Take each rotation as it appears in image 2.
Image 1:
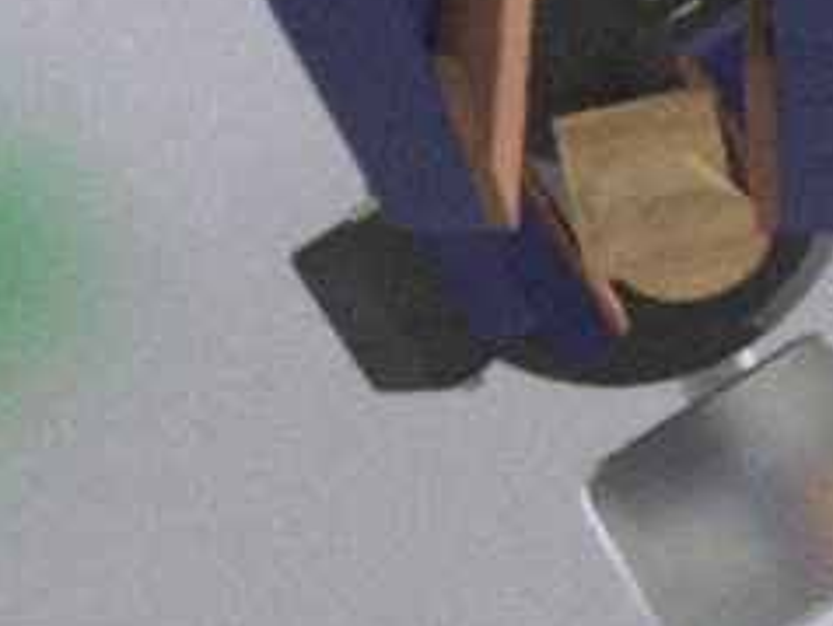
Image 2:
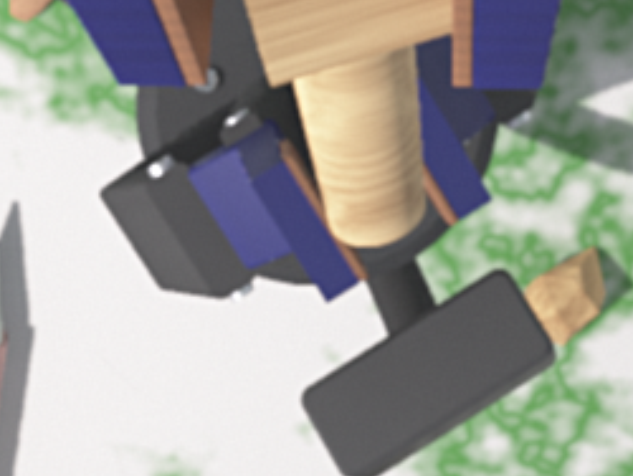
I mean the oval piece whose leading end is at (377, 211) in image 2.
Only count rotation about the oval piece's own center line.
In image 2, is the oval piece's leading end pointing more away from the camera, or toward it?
Away
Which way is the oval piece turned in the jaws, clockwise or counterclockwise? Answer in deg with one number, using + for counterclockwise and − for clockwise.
18.9
